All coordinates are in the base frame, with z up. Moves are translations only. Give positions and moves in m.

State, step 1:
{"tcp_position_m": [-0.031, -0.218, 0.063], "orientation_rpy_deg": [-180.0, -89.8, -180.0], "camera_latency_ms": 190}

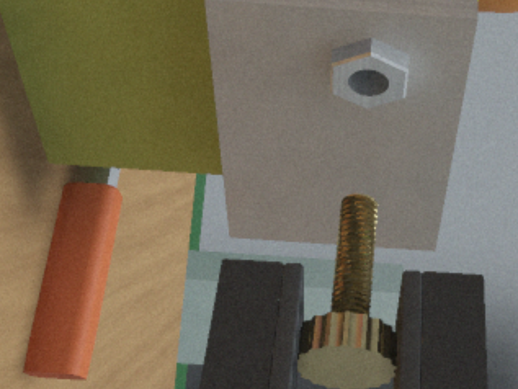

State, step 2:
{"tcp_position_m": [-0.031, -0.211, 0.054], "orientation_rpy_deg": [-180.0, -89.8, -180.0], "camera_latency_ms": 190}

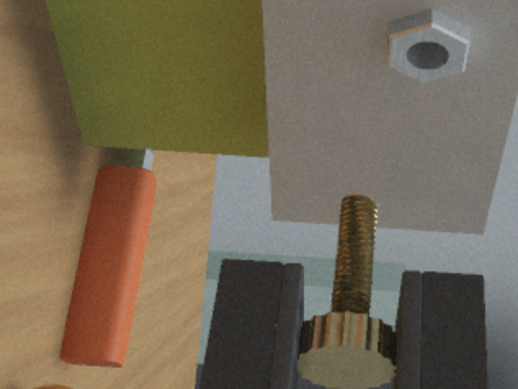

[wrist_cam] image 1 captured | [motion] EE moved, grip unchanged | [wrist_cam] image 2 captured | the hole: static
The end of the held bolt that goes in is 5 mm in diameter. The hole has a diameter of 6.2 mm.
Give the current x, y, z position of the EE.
[-0.031, -0.211, 0.054]

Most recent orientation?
[-180.0, -89.8, -180.0]
